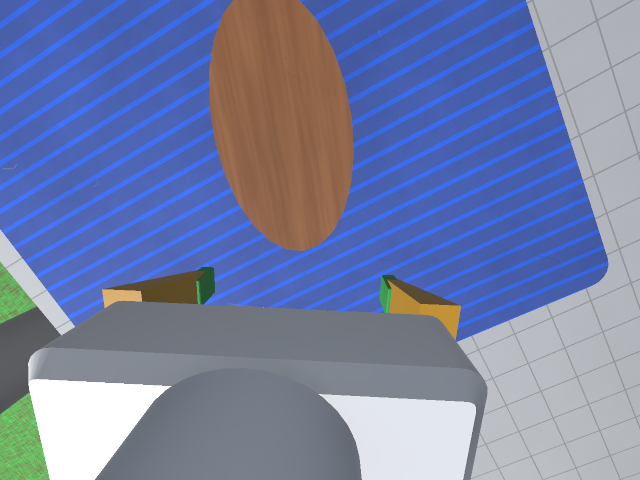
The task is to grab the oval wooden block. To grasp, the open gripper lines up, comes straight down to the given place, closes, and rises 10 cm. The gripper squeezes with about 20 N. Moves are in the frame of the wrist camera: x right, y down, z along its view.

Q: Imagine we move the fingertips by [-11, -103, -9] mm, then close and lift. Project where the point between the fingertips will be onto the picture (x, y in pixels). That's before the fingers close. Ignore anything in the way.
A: [274, 90]

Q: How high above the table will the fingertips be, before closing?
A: 28 mm

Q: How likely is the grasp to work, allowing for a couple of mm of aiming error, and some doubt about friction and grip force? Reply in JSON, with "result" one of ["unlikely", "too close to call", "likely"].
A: {"result": "likely"}
